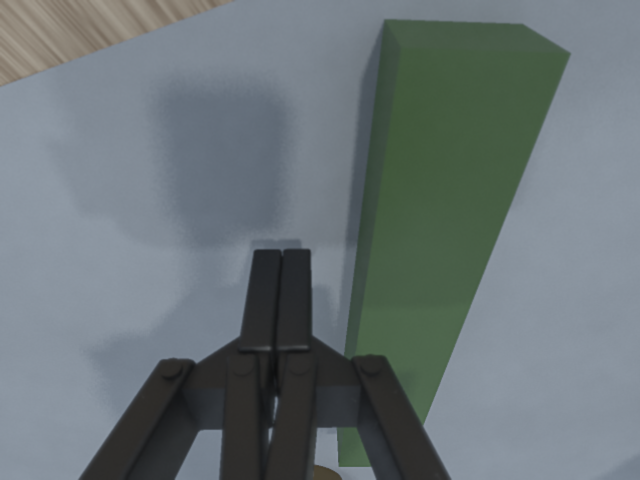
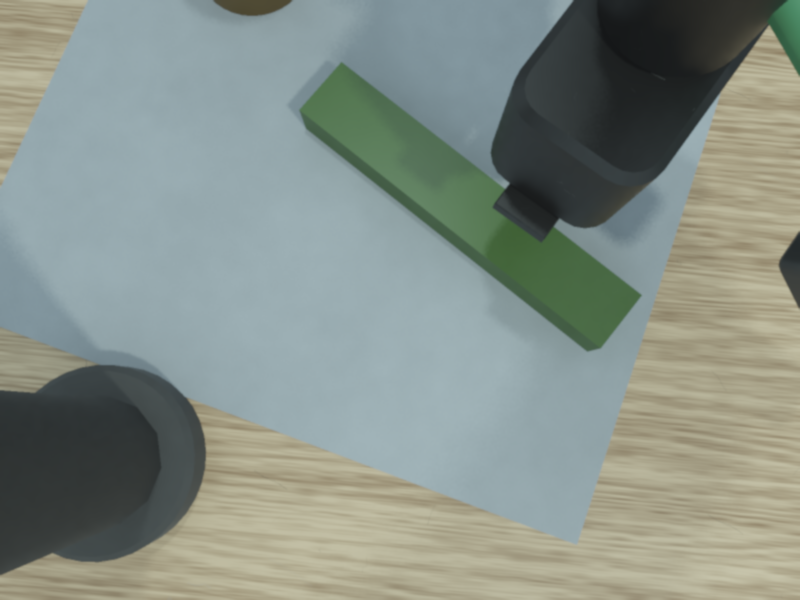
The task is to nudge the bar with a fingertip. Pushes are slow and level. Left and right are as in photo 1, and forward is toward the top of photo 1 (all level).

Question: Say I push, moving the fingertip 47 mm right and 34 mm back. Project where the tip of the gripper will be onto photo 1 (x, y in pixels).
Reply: (420, 342)

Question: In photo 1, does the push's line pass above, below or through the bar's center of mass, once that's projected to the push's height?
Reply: Through it

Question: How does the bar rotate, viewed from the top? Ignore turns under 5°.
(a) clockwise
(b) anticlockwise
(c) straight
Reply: c

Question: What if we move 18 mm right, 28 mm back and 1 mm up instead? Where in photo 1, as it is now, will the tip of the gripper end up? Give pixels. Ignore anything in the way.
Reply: (341, 334)

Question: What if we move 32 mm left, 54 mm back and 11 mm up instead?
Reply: (203, 403)
